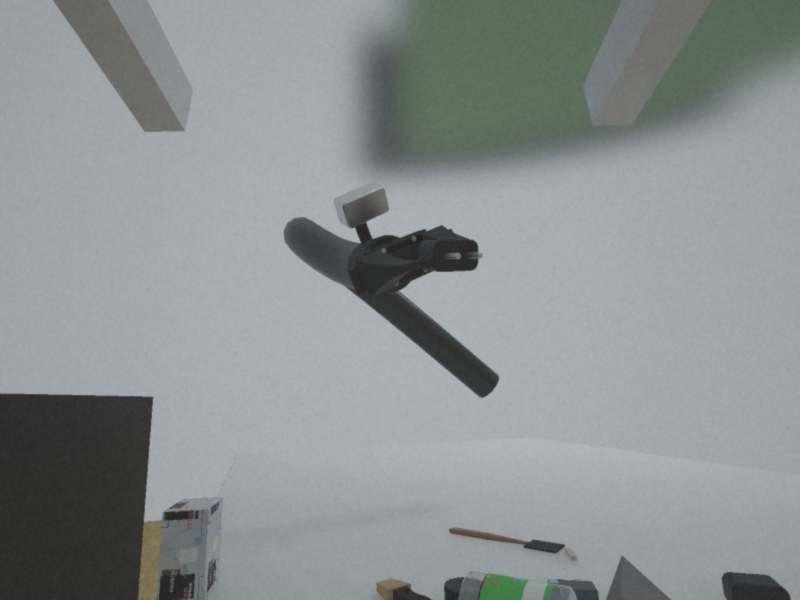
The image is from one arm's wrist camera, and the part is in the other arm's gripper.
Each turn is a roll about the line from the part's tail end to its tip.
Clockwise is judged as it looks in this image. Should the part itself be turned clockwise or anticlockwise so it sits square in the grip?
anticlockwise
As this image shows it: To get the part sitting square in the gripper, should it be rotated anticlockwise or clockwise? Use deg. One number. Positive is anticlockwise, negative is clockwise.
19
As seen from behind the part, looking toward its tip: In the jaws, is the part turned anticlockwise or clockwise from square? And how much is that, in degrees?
19° anticlockwise
